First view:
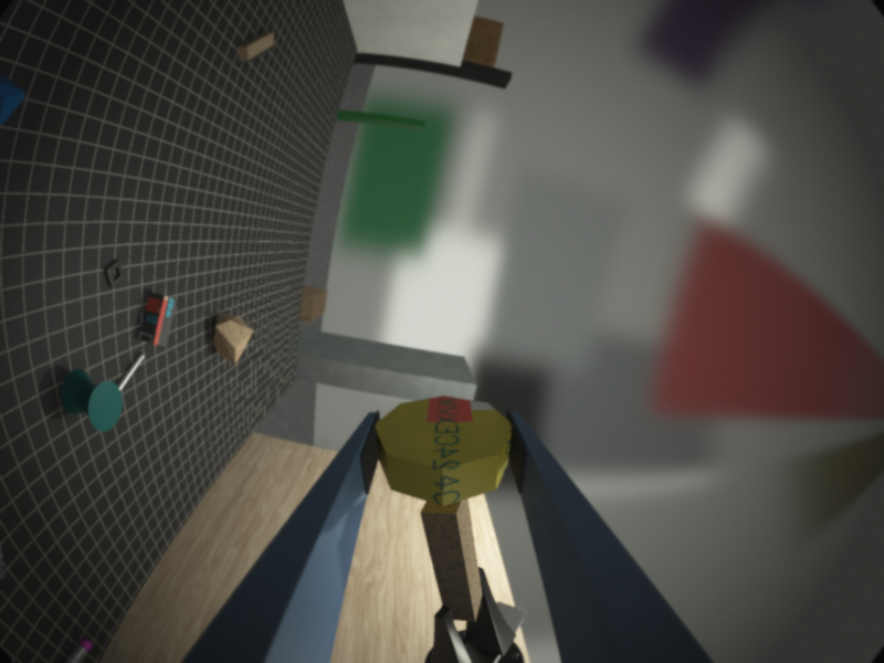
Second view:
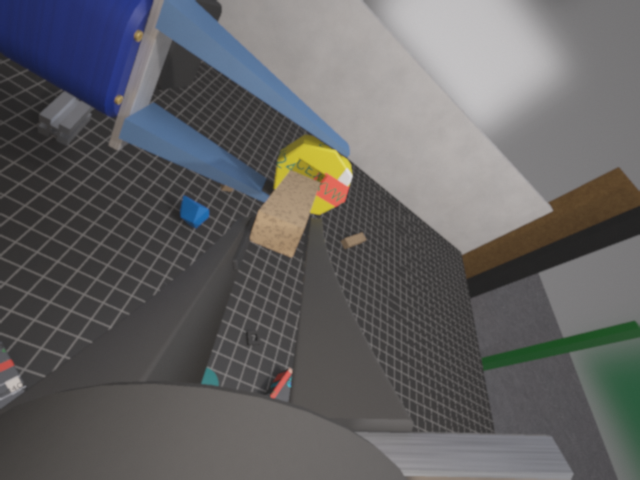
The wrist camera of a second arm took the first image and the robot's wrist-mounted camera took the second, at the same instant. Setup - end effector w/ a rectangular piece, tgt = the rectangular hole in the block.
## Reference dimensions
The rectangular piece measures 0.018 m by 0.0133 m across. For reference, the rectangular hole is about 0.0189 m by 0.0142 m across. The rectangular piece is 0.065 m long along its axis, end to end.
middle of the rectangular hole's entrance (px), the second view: [305, 177]
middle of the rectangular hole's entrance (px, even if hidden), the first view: [446, 470]
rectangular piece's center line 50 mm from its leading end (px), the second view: [283, 219]
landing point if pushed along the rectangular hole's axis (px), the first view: [444, 474]
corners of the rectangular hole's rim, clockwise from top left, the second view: [298, 159], [325, 176], [312, 193], [286, 177]
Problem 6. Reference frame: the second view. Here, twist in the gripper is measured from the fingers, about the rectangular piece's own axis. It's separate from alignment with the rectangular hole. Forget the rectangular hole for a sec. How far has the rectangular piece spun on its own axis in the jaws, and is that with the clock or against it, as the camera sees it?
21 degrees with the clock
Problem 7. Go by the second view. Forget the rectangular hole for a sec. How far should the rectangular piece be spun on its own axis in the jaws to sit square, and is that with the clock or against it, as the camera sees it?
21 degrees against the clock
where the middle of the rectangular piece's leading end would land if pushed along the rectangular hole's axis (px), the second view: [302, 176]
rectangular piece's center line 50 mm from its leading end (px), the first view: [460, 587]
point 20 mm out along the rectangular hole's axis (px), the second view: [303, 194]
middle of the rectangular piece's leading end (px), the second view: [301, 187]
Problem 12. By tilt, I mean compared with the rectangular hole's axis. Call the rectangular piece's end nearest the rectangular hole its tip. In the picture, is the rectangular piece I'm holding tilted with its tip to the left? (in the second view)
No
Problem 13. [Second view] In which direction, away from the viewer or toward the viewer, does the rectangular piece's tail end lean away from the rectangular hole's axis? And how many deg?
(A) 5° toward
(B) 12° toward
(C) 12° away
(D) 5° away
B
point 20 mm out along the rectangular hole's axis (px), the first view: [446, 509]
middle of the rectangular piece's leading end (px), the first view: [444, 499]
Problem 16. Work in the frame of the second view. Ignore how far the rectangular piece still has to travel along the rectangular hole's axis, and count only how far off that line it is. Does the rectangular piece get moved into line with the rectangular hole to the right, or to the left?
right
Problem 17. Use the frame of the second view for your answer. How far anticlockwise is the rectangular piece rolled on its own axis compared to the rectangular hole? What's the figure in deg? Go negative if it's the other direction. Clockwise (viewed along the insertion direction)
13
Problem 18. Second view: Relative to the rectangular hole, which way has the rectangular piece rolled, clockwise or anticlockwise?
anticlockwise
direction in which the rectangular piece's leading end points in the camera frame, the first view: [-0.15, -0.99, -0.07]
